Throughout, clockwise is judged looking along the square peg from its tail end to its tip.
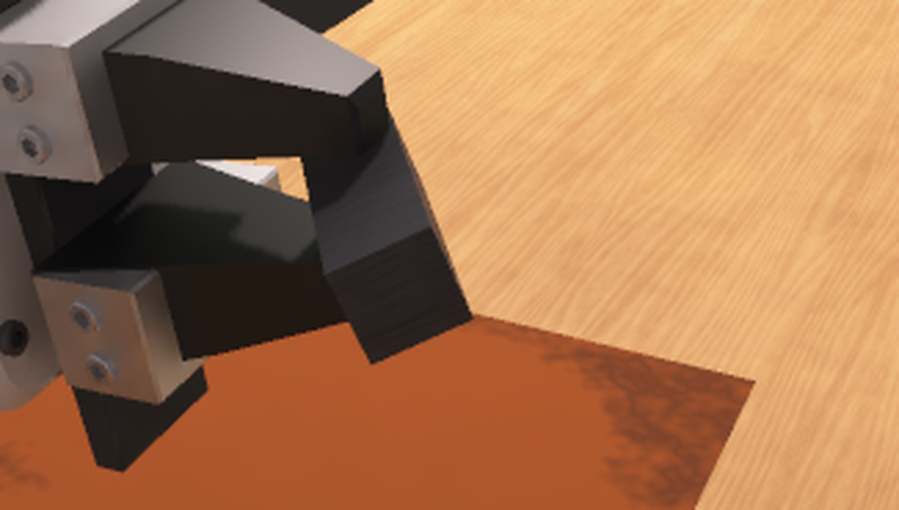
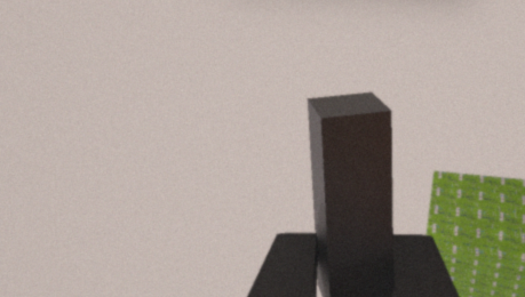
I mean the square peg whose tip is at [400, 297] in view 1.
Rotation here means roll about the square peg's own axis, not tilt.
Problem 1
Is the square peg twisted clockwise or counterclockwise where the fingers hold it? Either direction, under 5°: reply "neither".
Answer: Clockwise

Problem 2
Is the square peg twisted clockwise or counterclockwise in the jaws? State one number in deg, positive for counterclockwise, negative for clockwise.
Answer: -15
